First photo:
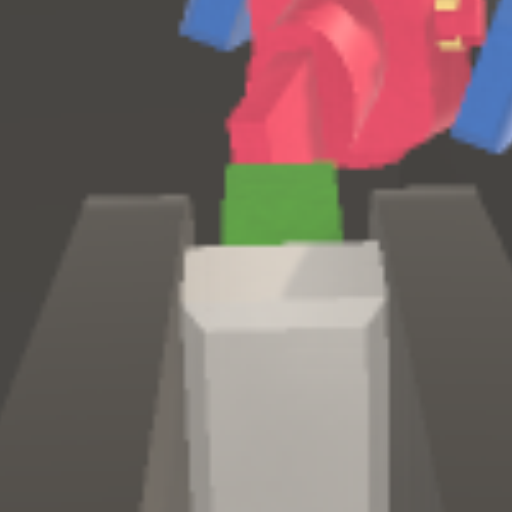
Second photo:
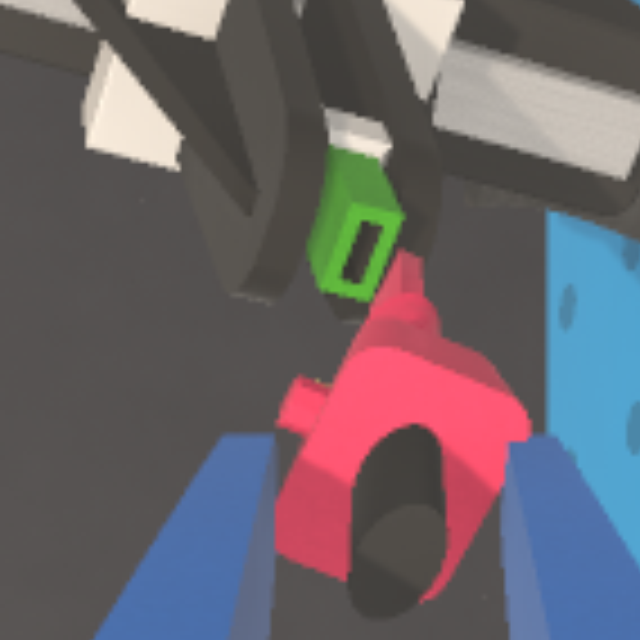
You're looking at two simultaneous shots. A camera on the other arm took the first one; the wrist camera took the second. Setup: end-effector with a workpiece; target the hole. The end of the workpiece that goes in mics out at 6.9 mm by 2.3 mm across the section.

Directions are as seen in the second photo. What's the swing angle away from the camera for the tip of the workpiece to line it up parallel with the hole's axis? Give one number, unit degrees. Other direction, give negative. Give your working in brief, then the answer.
Tip at [395, 281]
30 mm back along its center line: [396, 427]
If it were straight, that would be at [466, 449]
The difference has a component of 42.8 px towards the camera
At about 10.04 px/mm, that's 42.8 / 10.04 = 4.3 mm
Its tail end leans asin(4.3 / 30) = 8° that way, so its tip points away from the camera
Final answer: -8
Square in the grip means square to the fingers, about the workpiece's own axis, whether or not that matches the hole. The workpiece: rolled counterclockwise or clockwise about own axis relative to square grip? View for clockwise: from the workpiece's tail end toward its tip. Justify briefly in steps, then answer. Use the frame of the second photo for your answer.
Across its tip, its midline runs from [385, 277] to [406, 286]
Square in the fingers, that would run from [384, 281] to [407, 281]
So it's rolled about 25° clockwise
Final answer: Clockwise
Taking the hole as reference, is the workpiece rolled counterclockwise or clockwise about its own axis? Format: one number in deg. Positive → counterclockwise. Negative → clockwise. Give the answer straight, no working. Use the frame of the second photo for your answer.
-5
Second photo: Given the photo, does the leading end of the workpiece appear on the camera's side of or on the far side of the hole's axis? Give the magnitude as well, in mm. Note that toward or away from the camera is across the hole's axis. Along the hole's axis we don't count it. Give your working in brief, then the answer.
The second photo: tip at [395, 281], hole at [361, 252]
The first photo: tip at [254, 177], hole at [282, 255]
Let g be the gap along the axis, d the offset away from the second photo's camera, and s the offset to the right in the second photo
s ≈ 2.1 mm
In the second photo it looks 3.9 mm out along the axis: 0.48 g + 0.88 d - 0.01 s = 3.9
In the first photo it looks 4.5 mm out along the axis: 0.35 g - 0.72 d + 0.6 s = 4.5
Solving: g = 8.7 mm, d = -0.3 mm
Final answer: Camera's side, 0.3 mm
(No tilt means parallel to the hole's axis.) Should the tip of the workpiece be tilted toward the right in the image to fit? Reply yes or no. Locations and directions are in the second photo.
no
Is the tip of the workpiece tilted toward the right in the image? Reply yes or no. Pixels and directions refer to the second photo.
yes
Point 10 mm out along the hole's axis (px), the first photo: [280, 194]
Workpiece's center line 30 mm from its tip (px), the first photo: [343, 36]
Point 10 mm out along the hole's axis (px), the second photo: [379, 298]
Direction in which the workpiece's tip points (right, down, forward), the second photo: [-0.02, -0.37, 0.93]
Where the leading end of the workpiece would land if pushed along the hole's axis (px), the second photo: [379, 243]
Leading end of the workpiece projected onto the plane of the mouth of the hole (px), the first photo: [254, 229]
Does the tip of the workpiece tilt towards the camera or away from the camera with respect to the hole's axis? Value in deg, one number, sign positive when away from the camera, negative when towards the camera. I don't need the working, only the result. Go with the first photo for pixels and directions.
1
